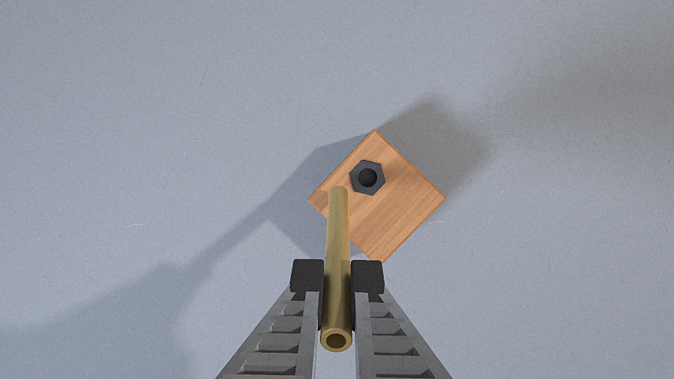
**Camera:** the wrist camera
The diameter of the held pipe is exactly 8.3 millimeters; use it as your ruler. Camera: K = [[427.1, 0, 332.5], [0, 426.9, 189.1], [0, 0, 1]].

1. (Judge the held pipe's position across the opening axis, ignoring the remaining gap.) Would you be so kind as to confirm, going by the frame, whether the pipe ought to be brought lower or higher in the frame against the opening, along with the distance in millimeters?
Higher, 6.6 mm
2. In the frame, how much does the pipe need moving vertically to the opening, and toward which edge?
6.6 mm, toward the top edge
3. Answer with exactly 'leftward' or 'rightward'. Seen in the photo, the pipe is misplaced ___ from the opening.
leftward
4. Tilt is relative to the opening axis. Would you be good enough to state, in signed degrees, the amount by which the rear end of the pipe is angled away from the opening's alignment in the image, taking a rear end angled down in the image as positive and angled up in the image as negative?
+21°
